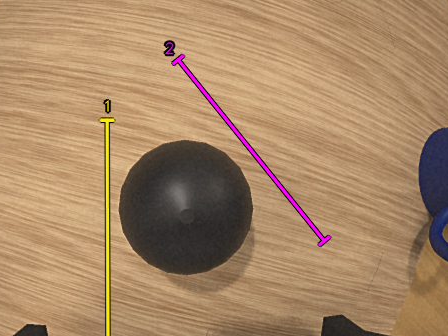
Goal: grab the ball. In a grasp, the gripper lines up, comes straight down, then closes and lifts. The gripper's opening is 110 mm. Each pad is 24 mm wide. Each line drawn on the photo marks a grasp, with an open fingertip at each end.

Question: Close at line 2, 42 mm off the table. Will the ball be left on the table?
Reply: Yes.
